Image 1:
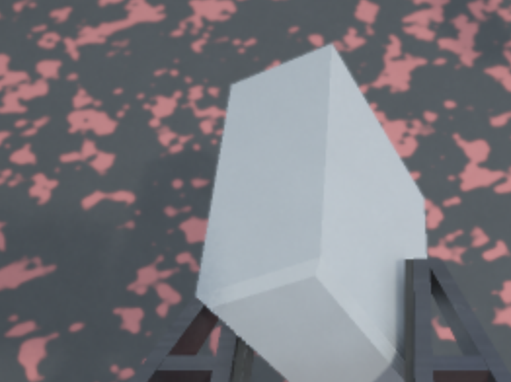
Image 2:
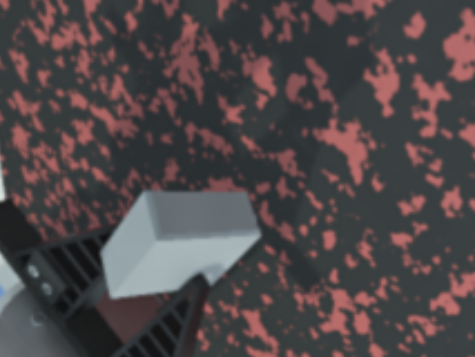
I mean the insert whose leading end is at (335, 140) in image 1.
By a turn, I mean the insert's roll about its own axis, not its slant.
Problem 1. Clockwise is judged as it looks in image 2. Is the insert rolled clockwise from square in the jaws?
Yes
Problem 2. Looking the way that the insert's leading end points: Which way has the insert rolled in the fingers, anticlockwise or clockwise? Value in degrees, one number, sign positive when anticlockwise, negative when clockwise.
24
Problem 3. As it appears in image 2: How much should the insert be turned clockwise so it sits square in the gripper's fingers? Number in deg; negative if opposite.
-24
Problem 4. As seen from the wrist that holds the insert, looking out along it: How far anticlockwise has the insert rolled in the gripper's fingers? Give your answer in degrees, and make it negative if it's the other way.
24
